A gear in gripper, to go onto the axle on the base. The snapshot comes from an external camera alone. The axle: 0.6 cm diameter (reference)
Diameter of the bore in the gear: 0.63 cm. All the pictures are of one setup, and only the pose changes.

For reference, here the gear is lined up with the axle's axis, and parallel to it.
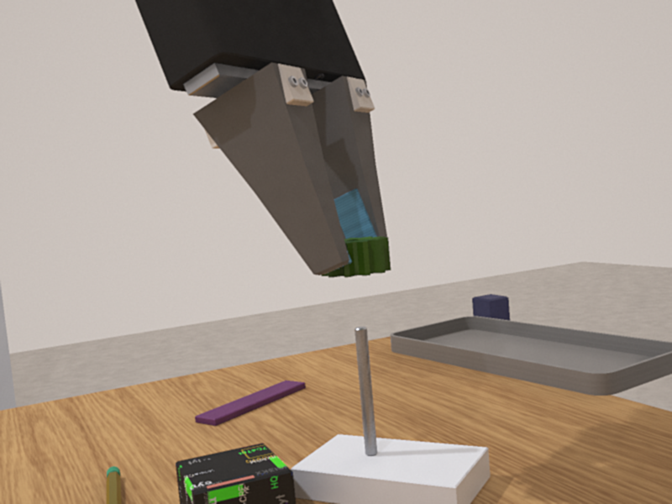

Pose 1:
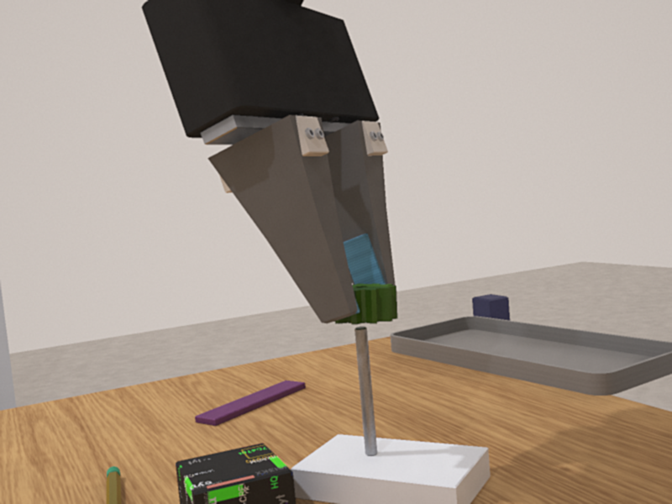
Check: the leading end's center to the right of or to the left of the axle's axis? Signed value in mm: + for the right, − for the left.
1.3
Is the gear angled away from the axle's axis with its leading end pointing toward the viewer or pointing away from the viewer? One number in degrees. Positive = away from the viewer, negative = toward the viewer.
-2
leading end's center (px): [362, 319]
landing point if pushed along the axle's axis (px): [363, 327]

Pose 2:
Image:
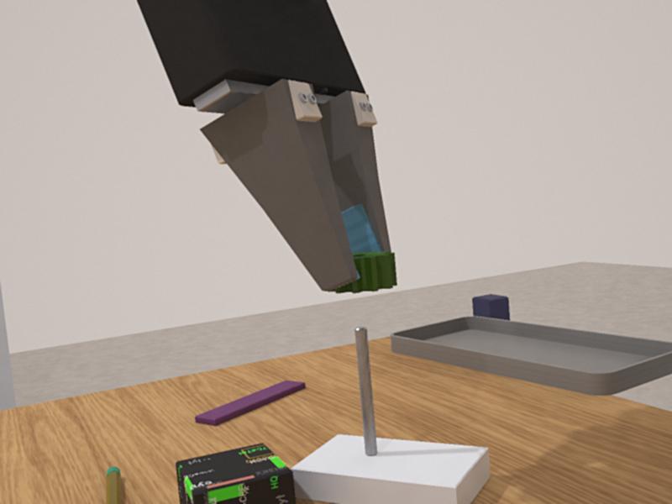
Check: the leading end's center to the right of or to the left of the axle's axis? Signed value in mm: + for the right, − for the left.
2.3
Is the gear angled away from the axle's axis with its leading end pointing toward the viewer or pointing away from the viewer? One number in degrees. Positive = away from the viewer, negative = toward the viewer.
0
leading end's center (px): [362, 287]
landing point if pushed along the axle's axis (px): [365, 327]

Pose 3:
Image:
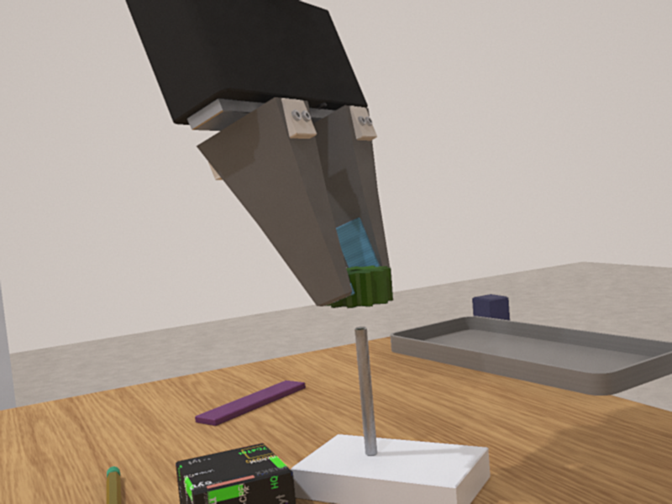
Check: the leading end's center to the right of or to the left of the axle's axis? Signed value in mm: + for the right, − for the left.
0.0
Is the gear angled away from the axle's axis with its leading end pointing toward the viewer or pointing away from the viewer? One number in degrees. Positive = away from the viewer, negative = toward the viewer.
0
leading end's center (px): [358, 302]
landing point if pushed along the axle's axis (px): [360, 327]

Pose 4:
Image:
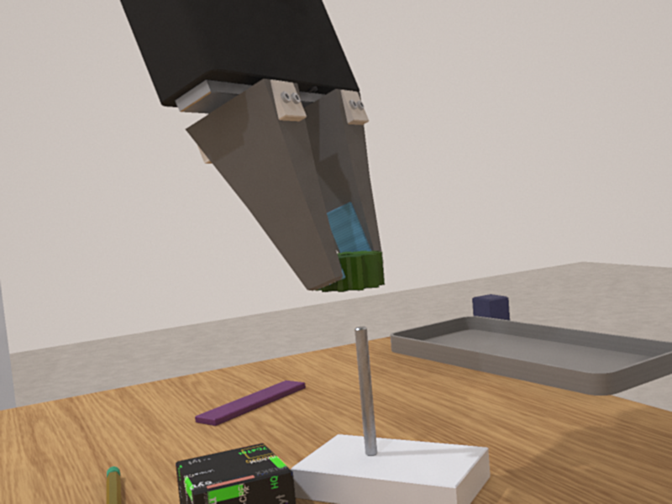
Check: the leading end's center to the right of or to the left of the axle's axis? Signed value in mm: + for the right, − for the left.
-3.5
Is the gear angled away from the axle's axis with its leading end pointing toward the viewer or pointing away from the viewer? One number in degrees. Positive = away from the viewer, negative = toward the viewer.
0
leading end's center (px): [349, 287]
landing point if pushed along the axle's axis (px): [353, 328]

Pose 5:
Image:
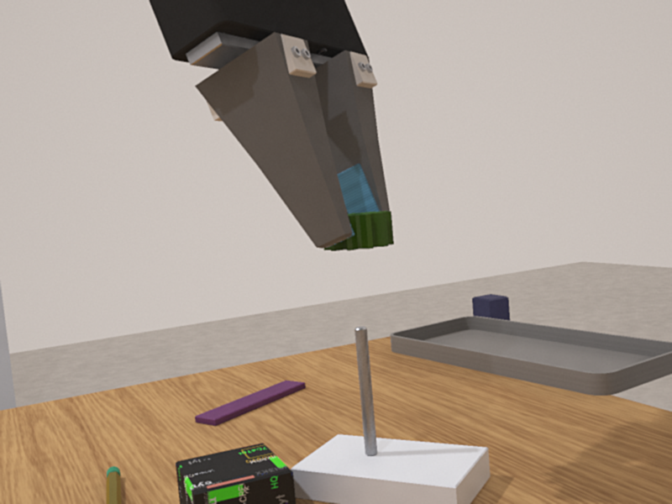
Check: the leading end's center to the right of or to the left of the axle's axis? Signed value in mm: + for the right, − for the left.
2.3
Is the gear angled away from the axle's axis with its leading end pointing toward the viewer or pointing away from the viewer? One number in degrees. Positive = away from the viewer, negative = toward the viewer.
0
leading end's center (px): [358, 246]
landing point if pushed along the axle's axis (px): [365, 327]

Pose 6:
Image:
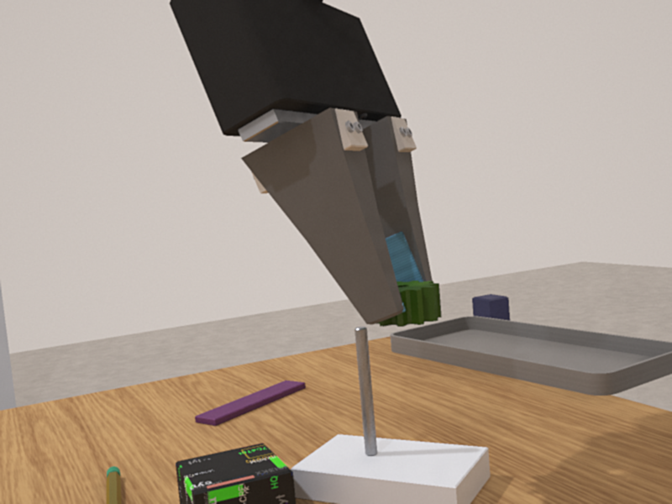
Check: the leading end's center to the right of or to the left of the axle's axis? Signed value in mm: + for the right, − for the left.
21.2
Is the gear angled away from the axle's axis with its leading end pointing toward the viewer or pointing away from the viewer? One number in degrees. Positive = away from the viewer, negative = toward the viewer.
0
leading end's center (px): [405, 319]
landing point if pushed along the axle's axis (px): [406, 328]

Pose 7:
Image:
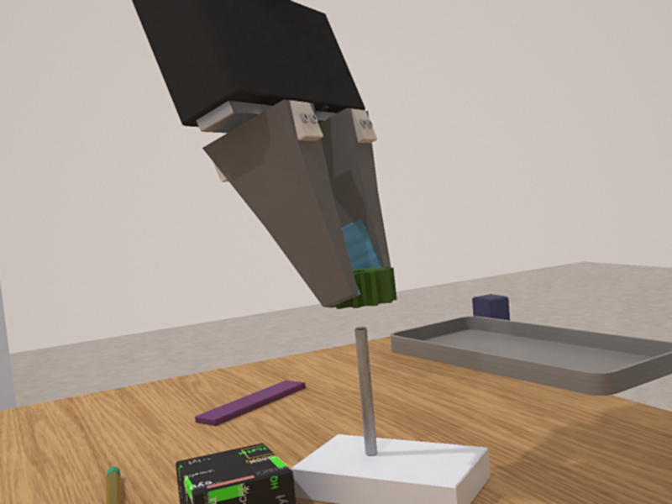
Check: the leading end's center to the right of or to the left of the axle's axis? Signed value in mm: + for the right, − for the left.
1.9
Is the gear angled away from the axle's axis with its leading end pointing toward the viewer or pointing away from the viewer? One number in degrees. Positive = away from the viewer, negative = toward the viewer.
-2
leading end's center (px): [362, 303]
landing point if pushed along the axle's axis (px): [364, 325]
